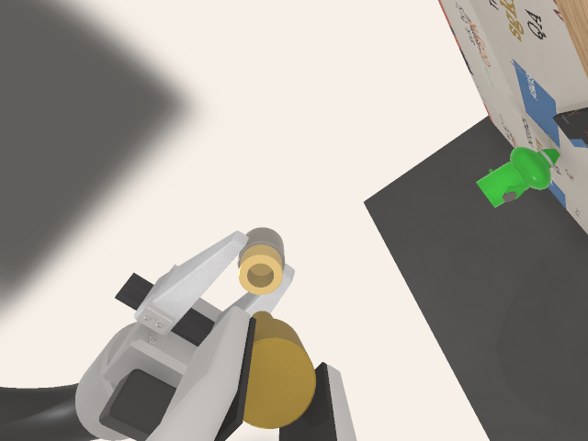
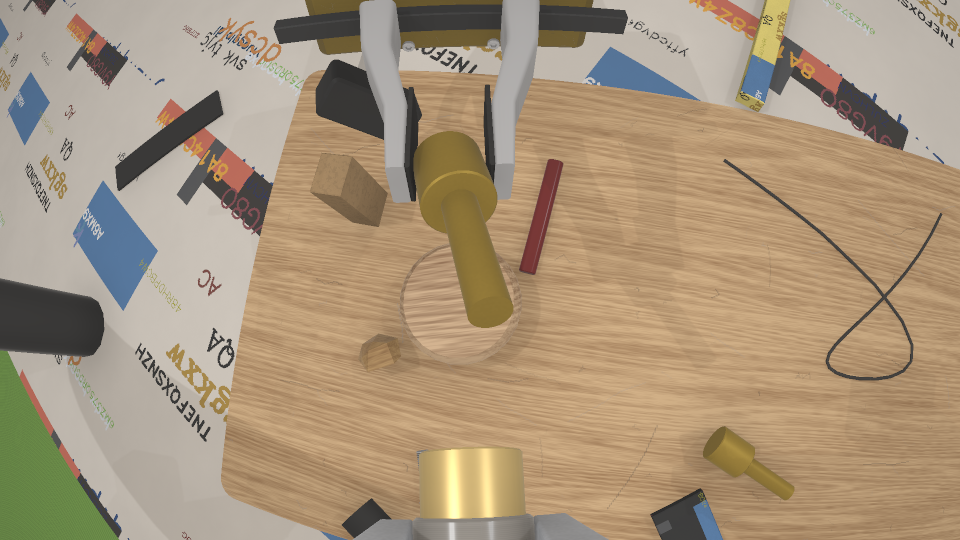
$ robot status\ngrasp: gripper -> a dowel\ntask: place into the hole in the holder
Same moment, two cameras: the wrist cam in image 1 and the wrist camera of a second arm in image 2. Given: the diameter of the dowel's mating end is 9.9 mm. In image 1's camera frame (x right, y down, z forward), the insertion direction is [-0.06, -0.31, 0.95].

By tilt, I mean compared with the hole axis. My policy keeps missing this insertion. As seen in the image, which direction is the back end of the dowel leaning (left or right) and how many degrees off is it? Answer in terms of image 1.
Right, 2.7 degrees
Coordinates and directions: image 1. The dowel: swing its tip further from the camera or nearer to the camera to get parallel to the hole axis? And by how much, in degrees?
nearer, 20.8°
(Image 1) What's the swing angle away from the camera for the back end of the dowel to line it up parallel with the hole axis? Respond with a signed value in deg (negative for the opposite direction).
20.8
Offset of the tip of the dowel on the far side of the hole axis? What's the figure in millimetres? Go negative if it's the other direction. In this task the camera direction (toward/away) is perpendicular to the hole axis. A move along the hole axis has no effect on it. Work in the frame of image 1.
6.8
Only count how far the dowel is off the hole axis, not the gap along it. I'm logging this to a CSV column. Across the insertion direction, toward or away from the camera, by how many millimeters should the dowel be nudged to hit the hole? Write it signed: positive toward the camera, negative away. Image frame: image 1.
6.8
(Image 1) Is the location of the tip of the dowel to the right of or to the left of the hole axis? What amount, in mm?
right, 1.7 mm
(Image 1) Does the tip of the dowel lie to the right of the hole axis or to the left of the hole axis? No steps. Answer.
right
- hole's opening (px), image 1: (260, 275)
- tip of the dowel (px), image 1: (261, 323)
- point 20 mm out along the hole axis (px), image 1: (259, 297)
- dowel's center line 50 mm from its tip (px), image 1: (269, 367)
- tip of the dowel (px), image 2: (490, 312)
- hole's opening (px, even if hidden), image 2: (470, 452)
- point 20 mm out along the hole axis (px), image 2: (467, 358)
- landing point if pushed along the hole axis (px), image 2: (497, 448)
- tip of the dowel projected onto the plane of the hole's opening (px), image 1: (263, 288)
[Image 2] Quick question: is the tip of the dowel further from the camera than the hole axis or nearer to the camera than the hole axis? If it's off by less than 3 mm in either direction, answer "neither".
nearer
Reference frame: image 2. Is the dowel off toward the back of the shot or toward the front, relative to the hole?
Toward the front
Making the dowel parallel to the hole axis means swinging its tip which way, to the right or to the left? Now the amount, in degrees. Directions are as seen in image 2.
left, 9.6°
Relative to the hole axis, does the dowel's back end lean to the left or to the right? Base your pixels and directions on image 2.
left
